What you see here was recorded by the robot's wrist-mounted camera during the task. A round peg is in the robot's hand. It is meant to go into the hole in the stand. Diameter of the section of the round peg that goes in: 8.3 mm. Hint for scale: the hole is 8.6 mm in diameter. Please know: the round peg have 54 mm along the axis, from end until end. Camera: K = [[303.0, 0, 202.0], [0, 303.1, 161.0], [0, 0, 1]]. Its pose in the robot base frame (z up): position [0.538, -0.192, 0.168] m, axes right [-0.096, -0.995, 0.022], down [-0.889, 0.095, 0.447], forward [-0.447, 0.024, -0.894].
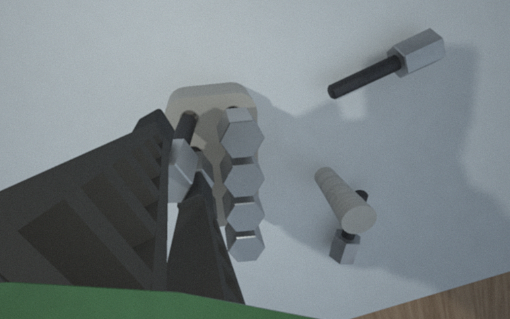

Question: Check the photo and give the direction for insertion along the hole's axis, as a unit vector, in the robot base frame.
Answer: [0.00, 0.00, -1.00]
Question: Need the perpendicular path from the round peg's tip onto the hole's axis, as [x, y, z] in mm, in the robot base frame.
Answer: [-0.5, -0.5, 0.0]
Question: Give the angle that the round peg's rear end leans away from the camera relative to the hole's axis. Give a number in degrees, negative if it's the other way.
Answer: 4
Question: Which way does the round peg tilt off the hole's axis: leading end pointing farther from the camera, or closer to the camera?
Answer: Closer
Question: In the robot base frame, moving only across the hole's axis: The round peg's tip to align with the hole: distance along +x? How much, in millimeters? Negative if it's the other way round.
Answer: -0.5
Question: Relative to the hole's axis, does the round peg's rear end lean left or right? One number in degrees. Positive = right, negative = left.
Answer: -7
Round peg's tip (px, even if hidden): x=188, y=121
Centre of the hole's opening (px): x=189, y=119
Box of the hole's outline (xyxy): [180, 111, 198, 127]
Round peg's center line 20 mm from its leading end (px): x=181, y=139
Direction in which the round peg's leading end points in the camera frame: [0.10, -0.50, 0.86]
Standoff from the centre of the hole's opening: 4.0 mm
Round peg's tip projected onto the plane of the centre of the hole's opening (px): x=188, y=118
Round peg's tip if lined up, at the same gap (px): x=189, y=122
